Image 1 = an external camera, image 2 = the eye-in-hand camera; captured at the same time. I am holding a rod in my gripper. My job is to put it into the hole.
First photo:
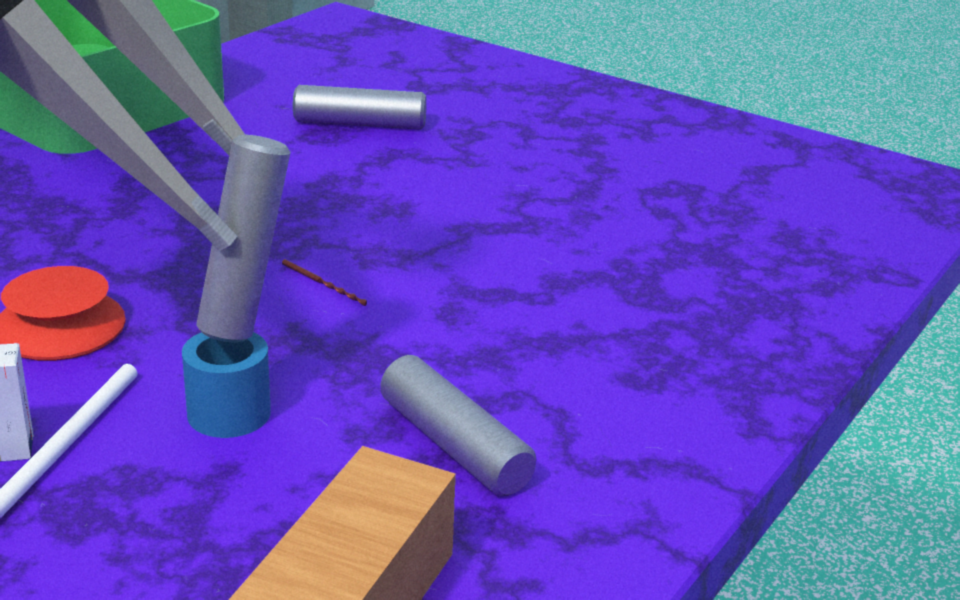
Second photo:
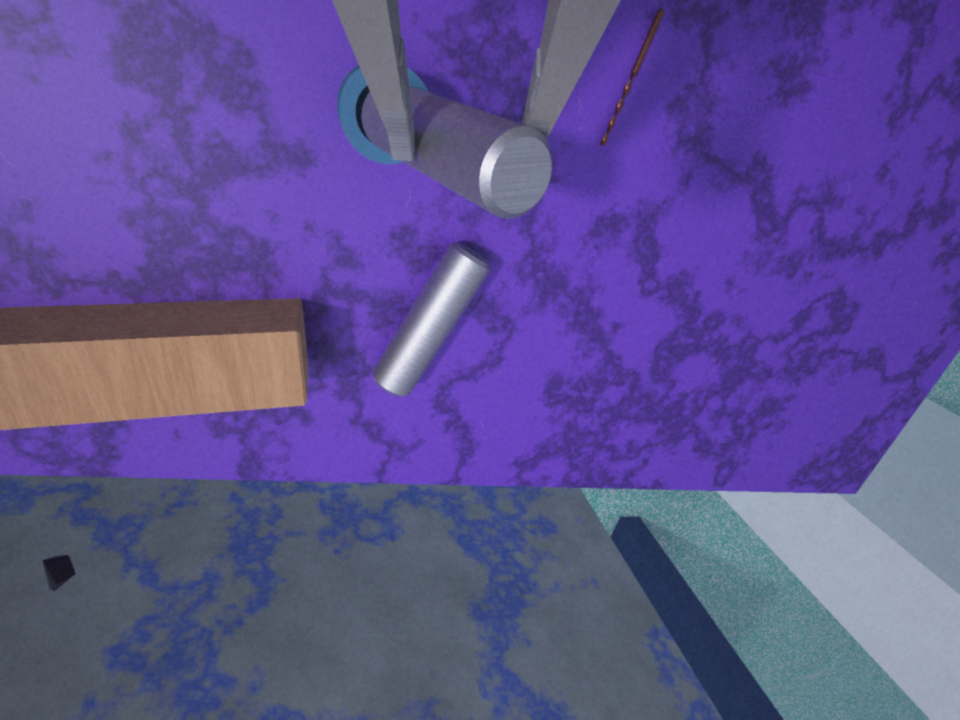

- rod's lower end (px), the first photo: [223, 333]
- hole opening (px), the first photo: [225, 349]
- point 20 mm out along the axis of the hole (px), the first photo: [222, 307]
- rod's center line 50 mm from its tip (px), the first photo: [247, 215]
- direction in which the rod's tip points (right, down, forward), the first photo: [-0.24, 0.93, 0.26]
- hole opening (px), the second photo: [387, 114]
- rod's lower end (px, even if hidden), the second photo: [389, 116]
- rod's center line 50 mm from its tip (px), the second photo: [460, 148]
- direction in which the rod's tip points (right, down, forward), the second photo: [-0.53, -0.51, 0.68]
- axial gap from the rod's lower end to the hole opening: 7.7 mm
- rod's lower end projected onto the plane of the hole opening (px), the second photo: [387, 114]
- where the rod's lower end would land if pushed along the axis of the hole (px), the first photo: [224, 349]
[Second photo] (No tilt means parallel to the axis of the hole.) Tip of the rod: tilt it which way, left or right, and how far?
17° to the right
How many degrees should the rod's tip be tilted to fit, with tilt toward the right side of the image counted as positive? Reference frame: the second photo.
17°
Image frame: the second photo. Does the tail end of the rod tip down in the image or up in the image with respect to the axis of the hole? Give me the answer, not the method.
down
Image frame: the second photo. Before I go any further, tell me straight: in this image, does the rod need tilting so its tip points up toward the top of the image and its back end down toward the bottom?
No
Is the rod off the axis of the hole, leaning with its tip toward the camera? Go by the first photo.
yes
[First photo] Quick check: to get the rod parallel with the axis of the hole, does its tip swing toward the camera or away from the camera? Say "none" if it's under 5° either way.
away
